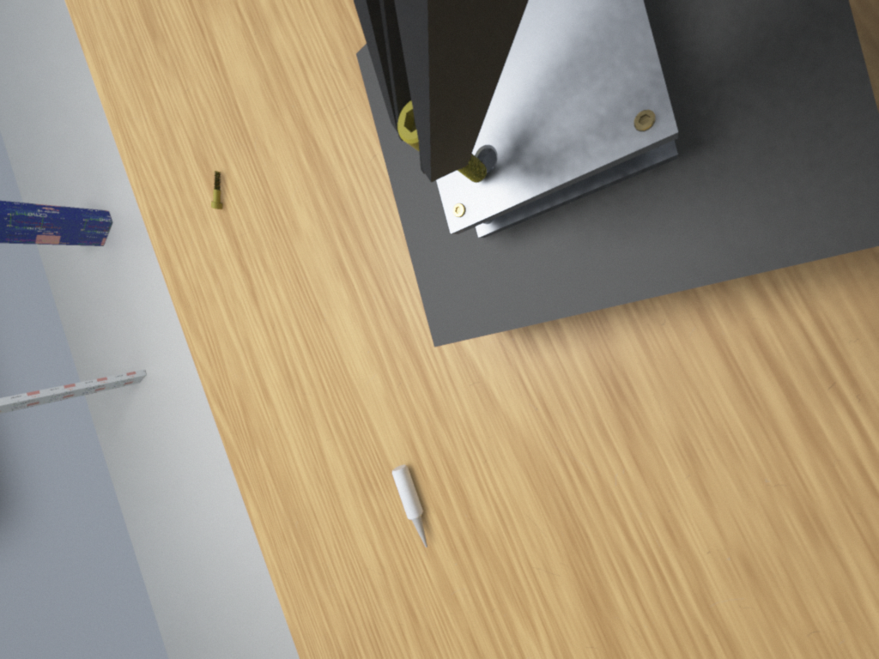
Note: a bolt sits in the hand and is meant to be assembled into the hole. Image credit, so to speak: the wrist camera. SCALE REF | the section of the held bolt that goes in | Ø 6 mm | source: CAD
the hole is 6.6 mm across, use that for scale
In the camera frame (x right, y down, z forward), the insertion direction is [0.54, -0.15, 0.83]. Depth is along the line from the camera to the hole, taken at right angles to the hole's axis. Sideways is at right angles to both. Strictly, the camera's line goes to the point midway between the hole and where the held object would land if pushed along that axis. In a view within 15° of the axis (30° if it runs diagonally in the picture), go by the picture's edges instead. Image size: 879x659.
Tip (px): [477, 173]
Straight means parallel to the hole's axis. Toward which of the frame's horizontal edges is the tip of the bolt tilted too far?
Toward the bottom edge
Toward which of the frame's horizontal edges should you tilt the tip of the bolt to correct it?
Toward the top edge
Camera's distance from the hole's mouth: 11.6 cm
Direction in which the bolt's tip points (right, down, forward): [0.48, -0.04, 0.88]
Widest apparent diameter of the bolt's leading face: 21 px
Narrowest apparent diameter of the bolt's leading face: 17 px
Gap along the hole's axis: 2 mm
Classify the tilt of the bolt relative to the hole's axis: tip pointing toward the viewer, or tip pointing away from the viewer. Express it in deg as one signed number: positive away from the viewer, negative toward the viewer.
0
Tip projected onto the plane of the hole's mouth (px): [481, 174]
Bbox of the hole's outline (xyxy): [475, 147, 495, 170]
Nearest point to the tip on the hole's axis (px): [481, 157]
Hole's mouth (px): [485, 158]
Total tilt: 7 deg
